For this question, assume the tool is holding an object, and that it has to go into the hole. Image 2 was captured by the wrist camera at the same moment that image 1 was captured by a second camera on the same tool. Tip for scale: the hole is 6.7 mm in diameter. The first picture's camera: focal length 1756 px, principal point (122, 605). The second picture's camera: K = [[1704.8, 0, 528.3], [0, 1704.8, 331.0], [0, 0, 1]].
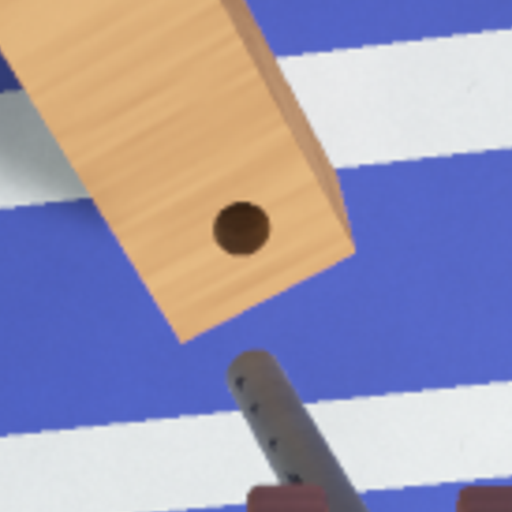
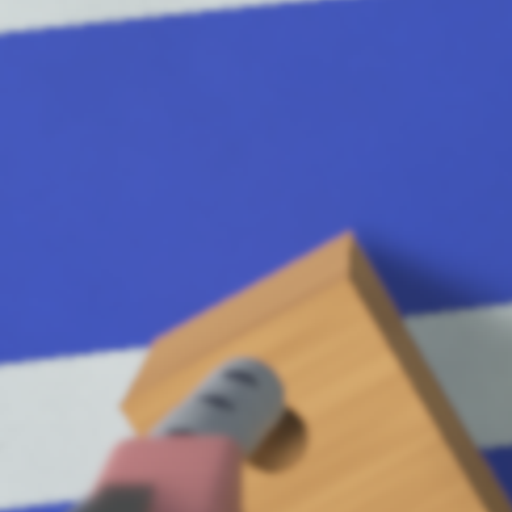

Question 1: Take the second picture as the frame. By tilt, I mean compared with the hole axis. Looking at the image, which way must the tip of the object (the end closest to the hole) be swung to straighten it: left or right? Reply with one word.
left
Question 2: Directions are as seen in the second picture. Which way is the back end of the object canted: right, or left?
It's canted left.
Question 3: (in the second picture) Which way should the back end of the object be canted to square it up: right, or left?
It should be canted right.
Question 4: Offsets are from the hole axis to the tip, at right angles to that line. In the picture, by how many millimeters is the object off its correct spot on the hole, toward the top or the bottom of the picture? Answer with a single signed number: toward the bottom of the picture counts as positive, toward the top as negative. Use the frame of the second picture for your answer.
-8.9 mm
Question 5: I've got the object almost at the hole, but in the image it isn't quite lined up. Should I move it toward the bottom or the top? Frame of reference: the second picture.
bottom
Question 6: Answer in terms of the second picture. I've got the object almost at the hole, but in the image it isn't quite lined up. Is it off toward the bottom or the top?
top
